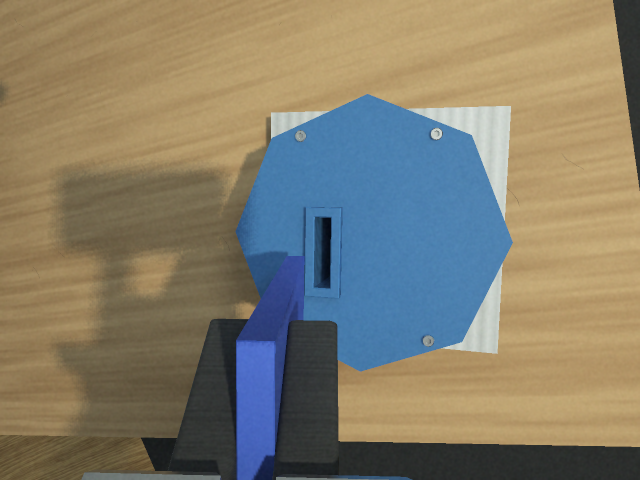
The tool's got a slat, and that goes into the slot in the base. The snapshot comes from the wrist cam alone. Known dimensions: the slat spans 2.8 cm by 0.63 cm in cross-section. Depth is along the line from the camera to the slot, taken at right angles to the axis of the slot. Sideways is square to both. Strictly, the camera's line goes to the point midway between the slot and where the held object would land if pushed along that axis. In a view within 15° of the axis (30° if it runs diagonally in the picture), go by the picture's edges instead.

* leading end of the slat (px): (295, 294)
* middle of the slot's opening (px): (322, 253)
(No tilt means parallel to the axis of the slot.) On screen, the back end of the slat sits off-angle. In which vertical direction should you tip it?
Up
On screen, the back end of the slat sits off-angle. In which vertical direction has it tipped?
Down
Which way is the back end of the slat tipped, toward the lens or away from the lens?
Toward the lens
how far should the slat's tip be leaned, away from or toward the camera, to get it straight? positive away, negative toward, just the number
-11.5°
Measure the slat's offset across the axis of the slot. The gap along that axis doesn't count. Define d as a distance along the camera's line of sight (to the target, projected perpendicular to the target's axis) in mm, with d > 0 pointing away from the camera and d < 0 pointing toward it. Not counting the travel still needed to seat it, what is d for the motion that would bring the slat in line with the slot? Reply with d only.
-10.7
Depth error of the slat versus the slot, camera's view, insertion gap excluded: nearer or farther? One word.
farther
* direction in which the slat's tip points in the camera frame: [0.02, -0.11, 0.99]
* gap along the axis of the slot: 2.00 cm
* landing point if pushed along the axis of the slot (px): (310, 284)
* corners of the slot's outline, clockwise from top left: (314, 217), (330, 217), (329, 288), (313, 287)
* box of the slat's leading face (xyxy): [286, 255, 304, 332]
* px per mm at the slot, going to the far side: 2.4
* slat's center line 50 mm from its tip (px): (281, 337)
